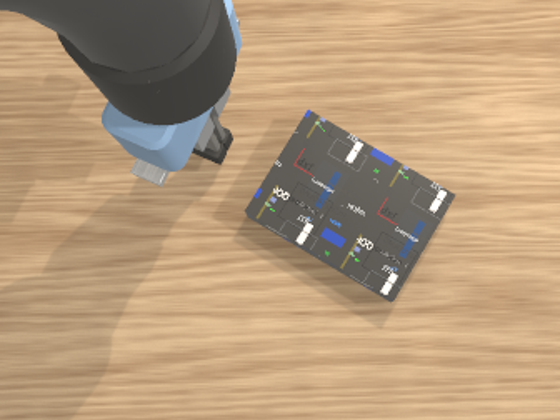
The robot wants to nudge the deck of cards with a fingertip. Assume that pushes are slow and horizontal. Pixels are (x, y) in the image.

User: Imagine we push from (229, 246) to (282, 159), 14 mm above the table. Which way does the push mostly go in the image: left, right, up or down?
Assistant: up

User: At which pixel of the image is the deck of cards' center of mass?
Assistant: (349, 206)

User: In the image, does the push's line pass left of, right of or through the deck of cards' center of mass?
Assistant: Left of it

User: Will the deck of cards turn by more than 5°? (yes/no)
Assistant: yes
